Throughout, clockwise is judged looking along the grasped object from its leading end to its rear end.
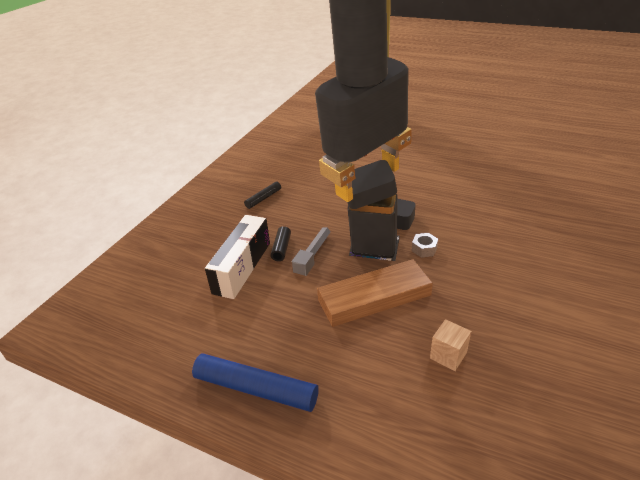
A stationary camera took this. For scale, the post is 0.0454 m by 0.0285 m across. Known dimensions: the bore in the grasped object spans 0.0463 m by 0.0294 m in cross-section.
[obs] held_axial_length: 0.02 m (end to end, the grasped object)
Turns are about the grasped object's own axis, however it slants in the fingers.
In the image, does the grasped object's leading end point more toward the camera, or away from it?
Away

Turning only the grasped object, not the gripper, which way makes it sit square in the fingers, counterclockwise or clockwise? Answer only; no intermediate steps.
Clockwise
